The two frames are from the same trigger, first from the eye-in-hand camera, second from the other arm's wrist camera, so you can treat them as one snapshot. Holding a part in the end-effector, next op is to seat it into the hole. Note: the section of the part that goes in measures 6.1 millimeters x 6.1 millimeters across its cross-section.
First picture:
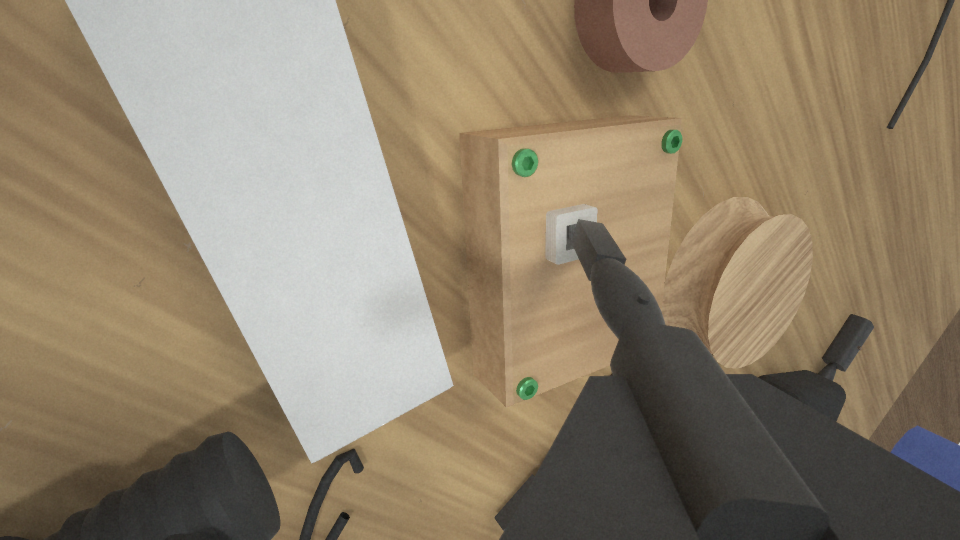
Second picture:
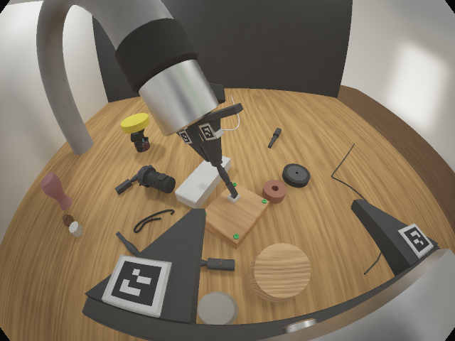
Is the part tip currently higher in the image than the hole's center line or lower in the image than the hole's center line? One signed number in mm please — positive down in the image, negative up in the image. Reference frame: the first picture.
-1.6

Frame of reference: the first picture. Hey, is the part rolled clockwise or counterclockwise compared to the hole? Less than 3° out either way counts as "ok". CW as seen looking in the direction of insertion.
Clockwise

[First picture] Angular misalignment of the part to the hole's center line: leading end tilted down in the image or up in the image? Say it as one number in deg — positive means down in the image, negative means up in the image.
-17

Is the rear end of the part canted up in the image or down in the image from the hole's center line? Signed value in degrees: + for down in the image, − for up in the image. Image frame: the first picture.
17

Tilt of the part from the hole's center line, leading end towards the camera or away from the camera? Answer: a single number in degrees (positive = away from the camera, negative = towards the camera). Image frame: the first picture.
24

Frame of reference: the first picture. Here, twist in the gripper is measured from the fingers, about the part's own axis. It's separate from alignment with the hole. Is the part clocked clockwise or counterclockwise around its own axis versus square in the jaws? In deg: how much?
Clockwise, 11°
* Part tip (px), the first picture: (586, 232)
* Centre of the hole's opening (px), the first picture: (576, 235)
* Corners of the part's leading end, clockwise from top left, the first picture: (577, 218), (602, 222), (595, 245), (570, 241)
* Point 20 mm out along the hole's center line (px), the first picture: (638, 259)
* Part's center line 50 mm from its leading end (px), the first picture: (658, 362)
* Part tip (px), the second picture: (235, 195)
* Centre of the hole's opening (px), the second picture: (233, 196)
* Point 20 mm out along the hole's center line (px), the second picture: (234, 185)
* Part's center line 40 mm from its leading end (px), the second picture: (220, 169)
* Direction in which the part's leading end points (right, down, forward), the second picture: [0.43, 0.79, 0.43]
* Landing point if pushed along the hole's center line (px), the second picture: (235, 196)
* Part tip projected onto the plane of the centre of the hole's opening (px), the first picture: (581, 230)

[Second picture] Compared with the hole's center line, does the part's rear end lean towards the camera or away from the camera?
Away
